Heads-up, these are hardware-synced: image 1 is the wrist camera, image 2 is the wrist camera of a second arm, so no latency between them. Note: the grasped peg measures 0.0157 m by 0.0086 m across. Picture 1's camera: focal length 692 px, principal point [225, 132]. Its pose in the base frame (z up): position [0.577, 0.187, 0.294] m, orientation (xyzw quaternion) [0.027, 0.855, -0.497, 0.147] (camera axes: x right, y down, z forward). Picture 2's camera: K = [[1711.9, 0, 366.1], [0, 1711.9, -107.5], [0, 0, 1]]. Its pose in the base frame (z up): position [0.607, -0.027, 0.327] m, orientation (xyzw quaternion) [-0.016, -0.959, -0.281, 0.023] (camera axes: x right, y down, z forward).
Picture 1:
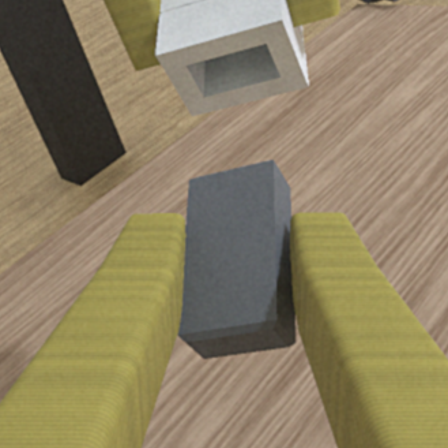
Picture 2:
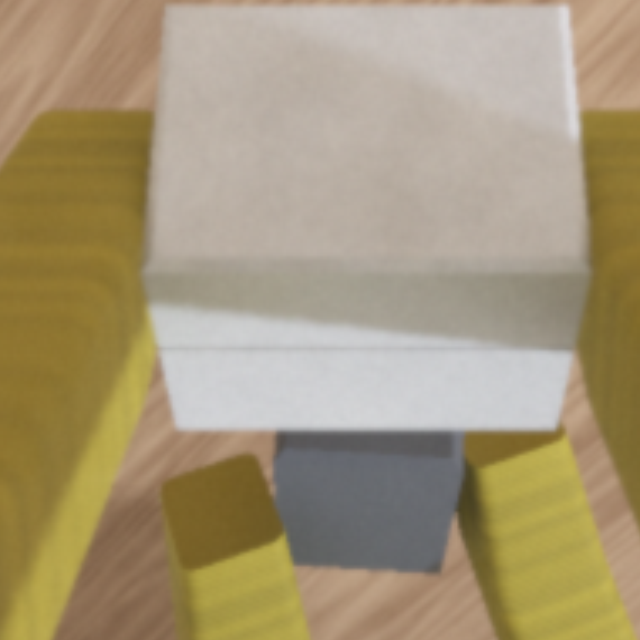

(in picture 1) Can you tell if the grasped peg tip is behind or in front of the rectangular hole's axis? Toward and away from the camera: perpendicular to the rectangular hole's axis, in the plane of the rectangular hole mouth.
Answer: Behind
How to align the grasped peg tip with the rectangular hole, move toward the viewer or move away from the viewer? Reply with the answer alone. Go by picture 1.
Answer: Toward
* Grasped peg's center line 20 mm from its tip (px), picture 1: [238, 282]
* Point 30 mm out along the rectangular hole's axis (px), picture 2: [366, 455]
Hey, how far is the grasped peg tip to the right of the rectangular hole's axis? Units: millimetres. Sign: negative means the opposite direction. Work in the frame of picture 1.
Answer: 1.0
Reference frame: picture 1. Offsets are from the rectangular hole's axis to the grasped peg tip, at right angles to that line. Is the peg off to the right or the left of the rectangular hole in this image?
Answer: The right
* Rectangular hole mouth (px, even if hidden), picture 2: [366, 301]
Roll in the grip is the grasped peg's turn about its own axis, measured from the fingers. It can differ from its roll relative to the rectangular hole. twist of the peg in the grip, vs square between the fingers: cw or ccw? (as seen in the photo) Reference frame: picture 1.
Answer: ccw
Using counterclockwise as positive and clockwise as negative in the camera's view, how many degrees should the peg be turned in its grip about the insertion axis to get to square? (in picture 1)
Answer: -22°
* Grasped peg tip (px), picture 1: [240, 179]
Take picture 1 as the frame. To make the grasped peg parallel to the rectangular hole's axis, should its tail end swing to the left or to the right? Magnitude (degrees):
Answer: Right, 1°
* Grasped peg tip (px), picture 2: [371, 413]
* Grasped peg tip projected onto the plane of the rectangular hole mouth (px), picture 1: [238, 77]
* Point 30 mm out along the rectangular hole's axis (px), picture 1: [234, 193]
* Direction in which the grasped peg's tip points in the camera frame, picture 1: [0.03, -0.77, 0.64]
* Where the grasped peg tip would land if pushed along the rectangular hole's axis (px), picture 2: [371, 275]
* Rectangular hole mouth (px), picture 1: [233, 71]
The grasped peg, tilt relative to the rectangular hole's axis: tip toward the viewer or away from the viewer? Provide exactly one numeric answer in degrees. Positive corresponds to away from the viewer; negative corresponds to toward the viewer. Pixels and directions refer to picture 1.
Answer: -2
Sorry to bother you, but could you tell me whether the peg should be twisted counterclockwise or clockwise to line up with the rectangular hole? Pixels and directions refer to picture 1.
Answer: Clockwise
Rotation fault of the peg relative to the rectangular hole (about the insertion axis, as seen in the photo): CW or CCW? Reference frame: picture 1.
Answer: CCW
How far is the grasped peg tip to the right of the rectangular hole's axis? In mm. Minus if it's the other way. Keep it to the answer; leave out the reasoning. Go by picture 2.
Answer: 0.4
